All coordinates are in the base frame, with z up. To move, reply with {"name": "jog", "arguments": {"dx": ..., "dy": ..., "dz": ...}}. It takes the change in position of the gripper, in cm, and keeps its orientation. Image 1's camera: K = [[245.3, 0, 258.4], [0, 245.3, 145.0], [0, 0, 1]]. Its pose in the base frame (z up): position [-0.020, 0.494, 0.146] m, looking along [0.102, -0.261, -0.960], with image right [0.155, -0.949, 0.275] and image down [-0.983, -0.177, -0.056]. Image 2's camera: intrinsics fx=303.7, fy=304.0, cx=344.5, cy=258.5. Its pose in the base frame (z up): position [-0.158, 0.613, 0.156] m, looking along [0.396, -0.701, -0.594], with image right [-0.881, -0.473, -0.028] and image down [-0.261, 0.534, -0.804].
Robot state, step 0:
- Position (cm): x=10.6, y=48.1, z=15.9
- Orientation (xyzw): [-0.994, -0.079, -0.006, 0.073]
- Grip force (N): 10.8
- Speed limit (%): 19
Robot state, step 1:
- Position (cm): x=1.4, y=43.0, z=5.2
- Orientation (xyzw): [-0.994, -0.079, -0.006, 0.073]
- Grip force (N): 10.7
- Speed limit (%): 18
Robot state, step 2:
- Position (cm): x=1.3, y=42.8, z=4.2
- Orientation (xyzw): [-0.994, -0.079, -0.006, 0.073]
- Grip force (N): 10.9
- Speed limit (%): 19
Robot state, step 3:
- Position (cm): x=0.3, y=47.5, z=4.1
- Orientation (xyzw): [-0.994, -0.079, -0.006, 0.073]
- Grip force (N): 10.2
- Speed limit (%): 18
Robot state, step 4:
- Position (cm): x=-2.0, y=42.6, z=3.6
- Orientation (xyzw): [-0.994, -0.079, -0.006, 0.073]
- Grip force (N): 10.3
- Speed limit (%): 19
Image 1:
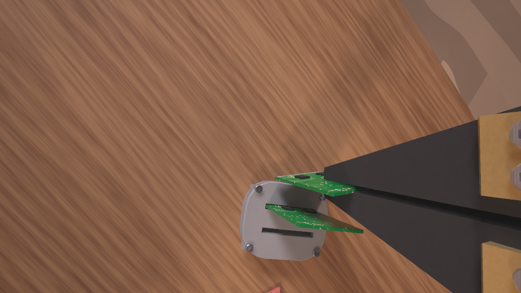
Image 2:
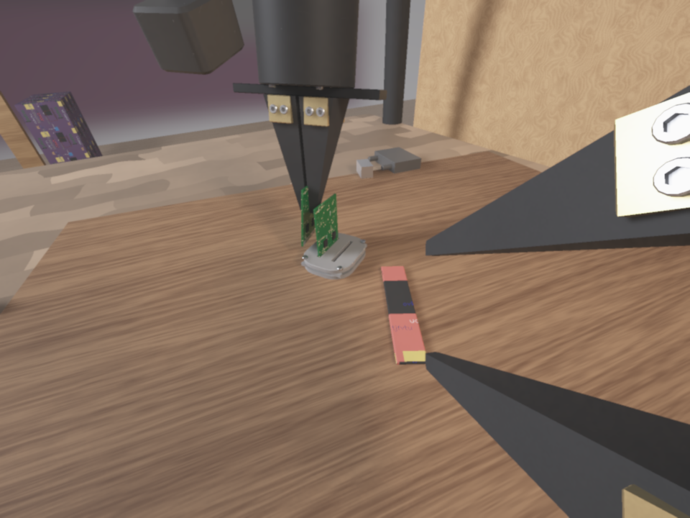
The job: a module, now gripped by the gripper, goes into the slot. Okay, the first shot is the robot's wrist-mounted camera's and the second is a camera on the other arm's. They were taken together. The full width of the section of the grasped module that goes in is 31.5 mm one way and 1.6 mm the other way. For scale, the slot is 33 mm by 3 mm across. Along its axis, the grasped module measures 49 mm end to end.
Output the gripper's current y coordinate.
42.6 cm
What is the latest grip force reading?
10.3 N
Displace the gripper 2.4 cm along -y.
{"name": "jog", "arguments": {"dx": 0.0, "dy": -2.4, "dz": 0.0}}
